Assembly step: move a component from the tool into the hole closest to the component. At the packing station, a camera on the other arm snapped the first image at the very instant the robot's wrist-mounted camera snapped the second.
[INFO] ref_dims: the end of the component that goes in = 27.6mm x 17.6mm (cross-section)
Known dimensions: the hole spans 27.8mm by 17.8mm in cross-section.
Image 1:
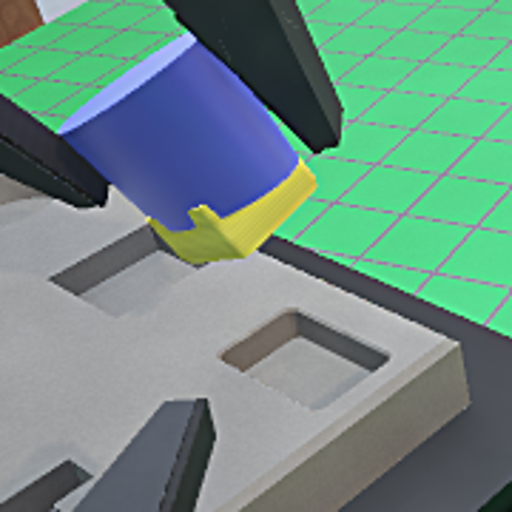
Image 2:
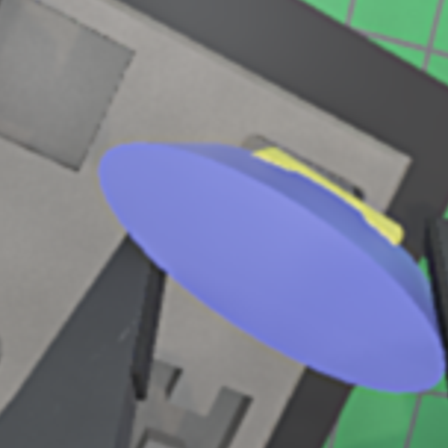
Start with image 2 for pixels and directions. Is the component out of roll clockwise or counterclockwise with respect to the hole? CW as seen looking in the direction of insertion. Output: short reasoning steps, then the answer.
Across its leading end, its midline runs from [250, 187] to [377, 268]
Matched to the hole, that would run from [248, 190] to [378, 266]
So it's rolled about 3° clockwise
Final answer: clockwise

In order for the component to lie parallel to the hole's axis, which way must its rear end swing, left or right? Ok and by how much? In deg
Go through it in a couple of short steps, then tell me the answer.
Leading end at [313, 227]
20 mm back along its center line: [281, 254]
If it were straight, that would be at [347, 252]
The difference has a component of 61.8 px left
At about 6.46 px/mm, that's 61.8 / 6.46 = 9.6 mm
Its rear end leans asin(9.6 / 20) = 29° that way, so its leading end points right
Final answer: 29° right

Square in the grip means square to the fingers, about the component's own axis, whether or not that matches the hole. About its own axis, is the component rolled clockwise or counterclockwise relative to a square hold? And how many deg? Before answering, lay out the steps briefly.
Across its leading end, its midline runs from [250, 187] to [377, 268]
Square in the fingers, that would run from [240, 223] to [388, 231]
So it's rolled about 30° clockwise
Final answer: 30° clockwise
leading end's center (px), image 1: [251, 226]
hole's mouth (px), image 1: [302, 355]
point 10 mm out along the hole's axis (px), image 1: [288, 309]
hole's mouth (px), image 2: [290, 203]
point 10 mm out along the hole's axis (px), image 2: [302, 211]
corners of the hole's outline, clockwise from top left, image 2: [250, 133], [367, 193], [328, 269], [210, 213]
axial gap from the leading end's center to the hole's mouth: 26.1 mm
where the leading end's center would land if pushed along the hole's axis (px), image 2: [279, 203]
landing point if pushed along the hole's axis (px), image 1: [290, 354]

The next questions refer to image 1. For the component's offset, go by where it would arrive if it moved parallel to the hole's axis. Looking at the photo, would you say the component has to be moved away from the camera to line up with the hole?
No

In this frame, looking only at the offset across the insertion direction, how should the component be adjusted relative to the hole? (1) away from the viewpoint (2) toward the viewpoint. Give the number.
2

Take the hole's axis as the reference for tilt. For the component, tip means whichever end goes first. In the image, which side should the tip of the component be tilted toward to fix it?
Left
